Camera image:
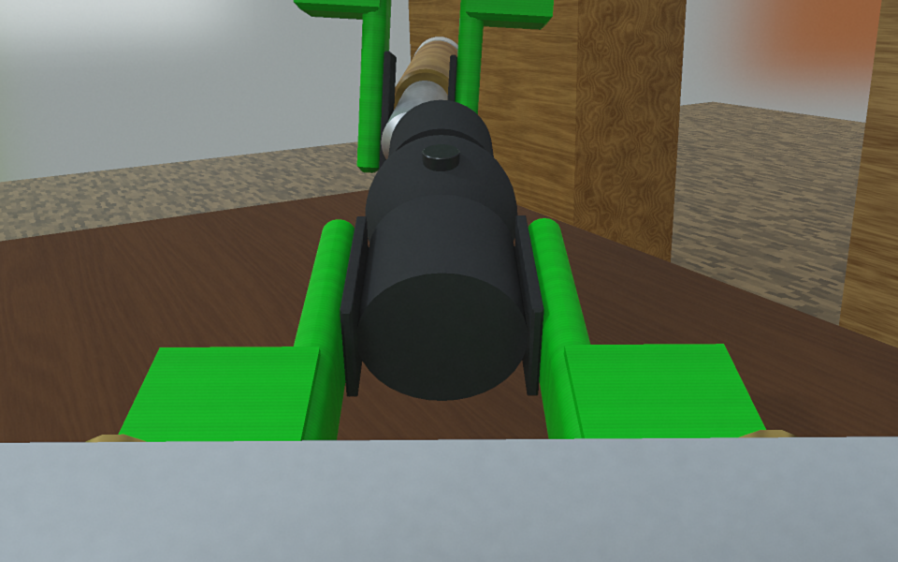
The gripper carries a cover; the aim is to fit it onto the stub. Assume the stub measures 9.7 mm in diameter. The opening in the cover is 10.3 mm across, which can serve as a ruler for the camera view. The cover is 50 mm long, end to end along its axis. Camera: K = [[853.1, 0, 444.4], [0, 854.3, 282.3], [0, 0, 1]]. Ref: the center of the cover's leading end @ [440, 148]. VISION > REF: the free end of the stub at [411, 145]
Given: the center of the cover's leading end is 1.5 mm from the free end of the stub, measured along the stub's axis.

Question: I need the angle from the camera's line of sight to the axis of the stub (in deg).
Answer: 12°
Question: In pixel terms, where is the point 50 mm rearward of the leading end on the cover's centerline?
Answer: [442, 339]
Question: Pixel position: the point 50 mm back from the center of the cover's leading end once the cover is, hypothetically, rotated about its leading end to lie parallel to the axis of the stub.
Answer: [422, 256]
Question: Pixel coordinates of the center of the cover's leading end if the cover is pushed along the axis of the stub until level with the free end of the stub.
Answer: [441, 146]
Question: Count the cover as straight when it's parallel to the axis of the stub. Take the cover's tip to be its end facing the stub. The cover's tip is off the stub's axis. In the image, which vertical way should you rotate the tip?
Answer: Down
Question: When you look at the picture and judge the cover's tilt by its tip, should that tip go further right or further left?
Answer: The tip should go further right.
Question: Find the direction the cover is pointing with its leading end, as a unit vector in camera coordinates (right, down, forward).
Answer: [-0.01, -0.52, 0.85]
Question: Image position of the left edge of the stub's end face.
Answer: [391, 145]
